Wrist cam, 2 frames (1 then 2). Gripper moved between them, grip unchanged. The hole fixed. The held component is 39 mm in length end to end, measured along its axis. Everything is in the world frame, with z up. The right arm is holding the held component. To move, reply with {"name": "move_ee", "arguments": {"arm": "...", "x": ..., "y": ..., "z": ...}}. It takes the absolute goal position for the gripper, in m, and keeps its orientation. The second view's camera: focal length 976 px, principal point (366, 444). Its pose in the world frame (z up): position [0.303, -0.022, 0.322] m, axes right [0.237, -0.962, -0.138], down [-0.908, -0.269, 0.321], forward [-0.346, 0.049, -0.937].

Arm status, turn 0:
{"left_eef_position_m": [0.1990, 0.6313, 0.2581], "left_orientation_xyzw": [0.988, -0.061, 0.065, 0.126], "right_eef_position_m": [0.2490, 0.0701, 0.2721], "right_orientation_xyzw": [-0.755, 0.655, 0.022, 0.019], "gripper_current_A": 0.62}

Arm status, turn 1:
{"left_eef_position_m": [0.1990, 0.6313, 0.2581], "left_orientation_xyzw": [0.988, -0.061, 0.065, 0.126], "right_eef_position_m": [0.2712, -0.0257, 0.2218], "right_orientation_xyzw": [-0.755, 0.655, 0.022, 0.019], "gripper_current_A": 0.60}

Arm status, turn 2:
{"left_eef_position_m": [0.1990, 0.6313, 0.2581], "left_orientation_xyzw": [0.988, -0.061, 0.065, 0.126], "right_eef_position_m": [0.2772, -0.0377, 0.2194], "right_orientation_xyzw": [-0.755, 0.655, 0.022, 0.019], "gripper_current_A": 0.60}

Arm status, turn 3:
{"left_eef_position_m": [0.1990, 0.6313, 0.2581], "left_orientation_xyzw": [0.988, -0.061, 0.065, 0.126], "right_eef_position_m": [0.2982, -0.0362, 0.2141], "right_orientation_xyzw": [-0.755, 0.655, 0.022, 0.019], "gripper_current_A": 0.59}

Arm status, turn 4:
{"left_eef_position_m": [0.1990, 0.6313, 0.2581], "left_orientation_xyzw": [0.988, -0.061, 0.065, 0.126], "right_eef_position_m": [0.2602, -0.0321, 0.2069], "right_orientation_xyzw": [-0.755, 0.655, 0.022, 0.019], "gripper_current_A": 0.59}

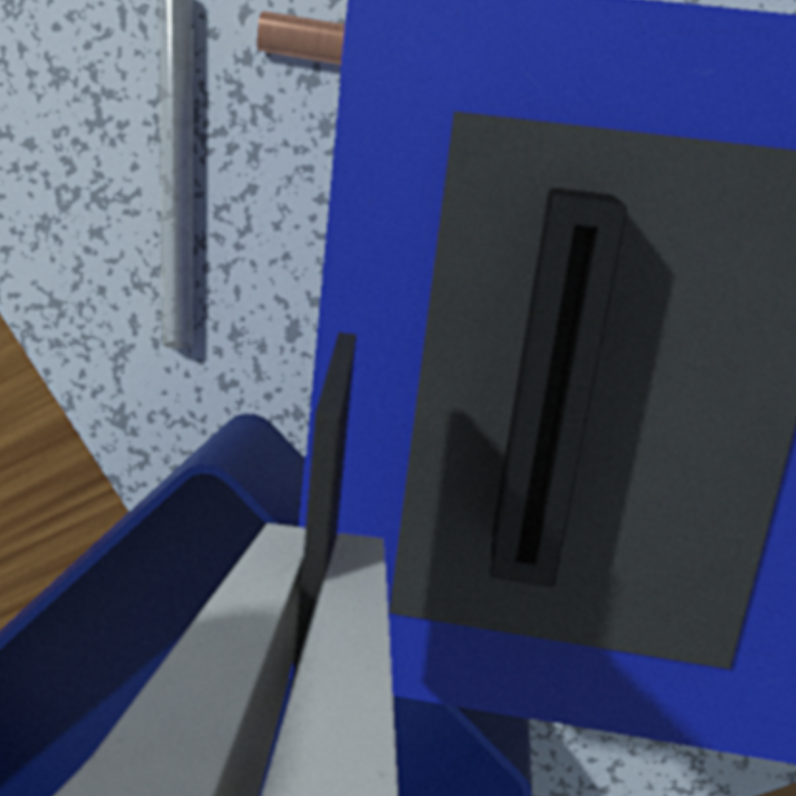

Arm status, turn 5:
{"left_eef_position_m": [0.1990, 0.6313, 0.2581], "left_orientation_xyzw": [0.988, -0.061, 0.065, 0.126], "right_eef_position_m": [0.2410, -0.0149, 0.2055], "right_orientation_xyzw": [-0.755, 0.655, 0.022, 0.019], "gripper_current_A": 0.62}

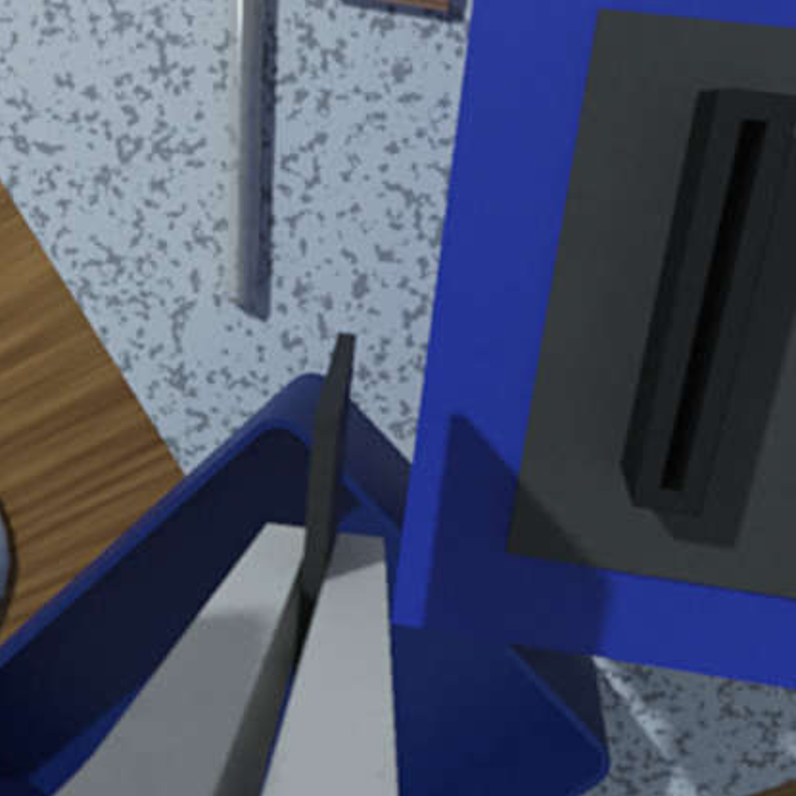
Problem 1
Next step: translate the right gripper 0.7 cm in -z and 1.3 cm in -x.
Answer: {"name": "move_ee", "arguments": {"arm": "right", "x": 0.2280, "y": -0.0149, "z": 0.1985}}
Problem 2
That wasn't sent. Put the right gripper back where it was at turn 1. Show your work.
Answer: Now at [0.2410, -0.0149, 0.2055]
Move by [0.0302, -0.0108, 0.0163]
x: 0.2410 + 0.0302 = 0.2712
y: -0.0149 - 0.0108 = -0.0257
z: 0.2055 + 0.0163 = 0.2218
Final answer: {"name": "move_ee", "arguments": {"arm": "right", "x": 0.2712, "y": -0.0257, "z": 0.2218}}
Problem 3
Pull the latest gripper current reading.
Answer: 0.62 A
